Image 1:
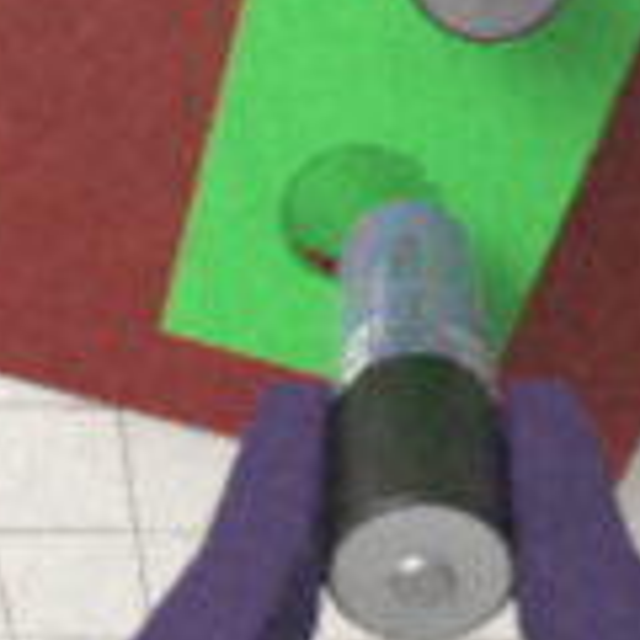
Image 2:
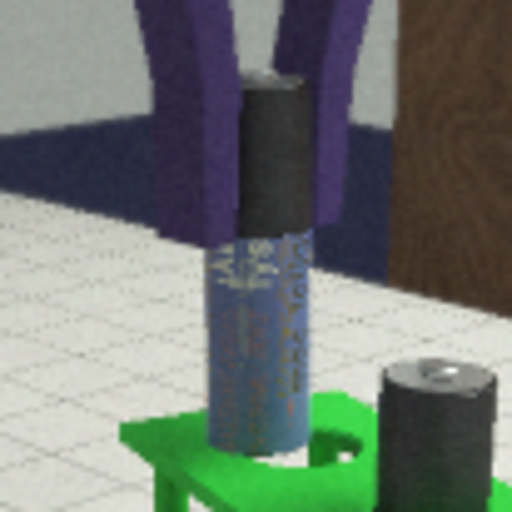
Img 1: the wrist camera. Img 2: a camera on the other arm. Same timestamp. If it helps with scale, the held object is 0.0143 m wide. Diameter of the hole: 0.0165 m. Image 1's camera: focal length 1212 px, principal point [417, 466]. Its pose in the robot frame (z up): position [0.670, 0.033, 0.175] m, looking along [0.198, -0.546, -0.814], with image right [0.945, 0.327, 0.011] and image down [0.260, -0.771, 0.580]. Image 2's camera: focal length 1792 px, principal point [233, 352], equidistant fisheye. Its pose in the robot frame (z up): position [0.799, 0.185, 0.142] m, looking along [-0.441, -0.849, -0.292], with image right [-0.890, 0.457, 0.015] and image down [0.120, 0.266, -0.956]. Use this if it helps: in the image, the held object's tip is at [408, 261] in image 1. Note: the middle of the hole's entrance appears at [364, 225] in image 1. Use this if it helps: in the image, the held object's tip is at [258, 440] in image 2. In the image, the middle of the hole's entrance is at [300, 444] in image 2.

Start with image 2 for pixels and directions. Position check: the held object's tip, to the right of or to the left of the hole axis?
Left
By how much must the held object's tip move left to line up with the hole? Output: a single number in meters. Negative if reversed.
-0.0058
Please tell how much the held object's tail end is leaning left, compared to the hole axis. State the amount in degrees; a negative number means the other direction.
+1
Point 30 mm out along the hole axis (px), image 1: [355, 375]
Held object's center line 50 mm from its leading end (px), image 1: [421, 576]
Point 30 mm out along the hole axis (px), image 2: [305, 233]
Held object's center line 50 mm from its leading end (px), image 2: [257, 79]
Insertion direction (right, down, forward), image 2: [-0.02, 0.96, 0.29]
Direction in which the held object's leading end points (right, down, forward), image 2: [0.01, 0.96, 0.29]
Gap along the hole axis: 0.0007 m
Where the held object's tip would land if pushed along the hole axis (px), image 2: [257, 445]
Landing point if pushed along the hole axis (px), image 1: [408, 258]
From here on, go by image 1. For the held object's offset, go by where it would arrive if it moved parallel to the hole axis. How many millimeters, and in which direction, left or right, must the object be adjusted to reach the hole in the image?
4.6 mm, left
